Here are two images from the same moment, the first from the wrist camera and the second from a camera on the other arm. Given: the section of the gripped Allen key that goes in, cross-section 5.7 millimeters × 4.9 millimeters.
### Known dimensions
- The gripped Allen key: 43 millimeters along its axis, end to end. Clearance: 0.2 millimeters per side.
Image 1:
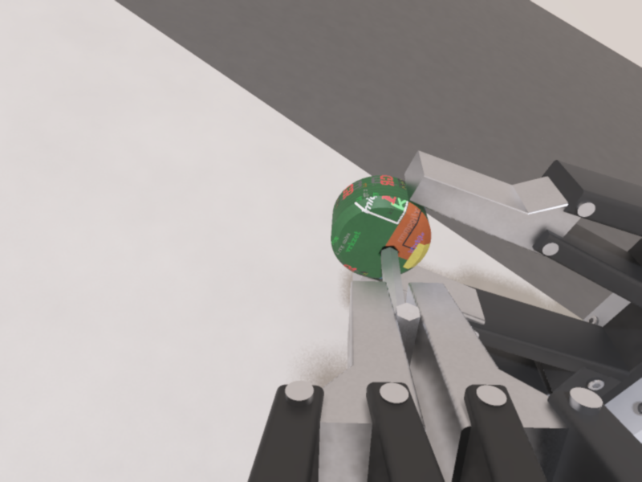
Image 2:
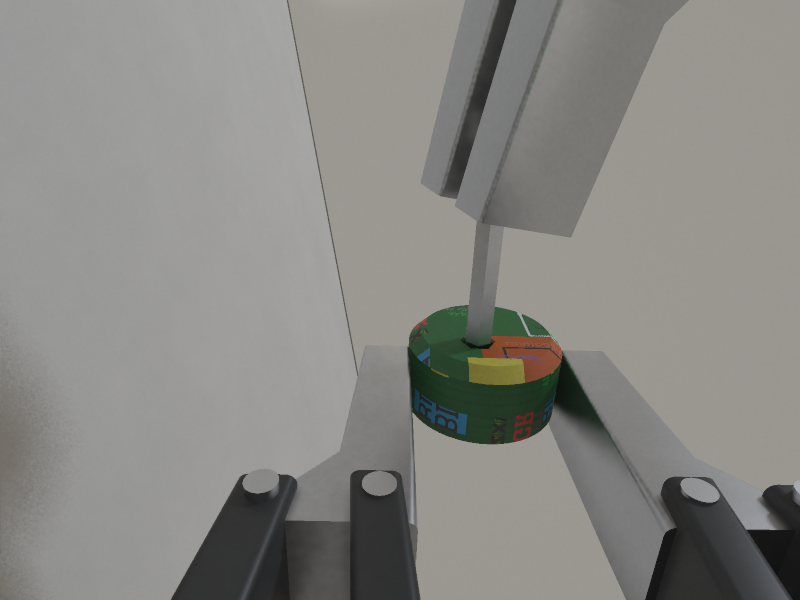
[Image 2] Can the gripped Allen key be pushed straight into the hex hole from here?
No. Roll the gripped Allen key 21° clockwise, as seen from its tail end. Then guide it straight in.
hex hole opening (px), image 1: (389, 253)
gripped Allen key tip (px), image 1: (388, 253)
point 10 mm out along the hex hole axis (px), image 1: (391, 273)
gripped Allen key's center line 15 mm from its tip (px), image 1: (392, 285)
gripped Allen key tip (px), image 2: (478, 340)
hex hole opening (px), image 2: (477, 341)
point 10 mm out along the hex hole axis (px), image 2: (482, 295)
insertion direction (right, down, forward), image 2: [-0.03, 0.91, 0.42]
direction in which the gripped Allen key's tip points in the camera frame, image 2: [-0.03, 0.91, 0.42]
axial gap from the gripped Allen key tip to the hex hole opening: 0 mm
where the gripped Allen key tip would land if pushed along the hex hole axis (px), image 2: (477, 341)
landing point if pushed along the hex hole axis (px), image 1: (388, 253)
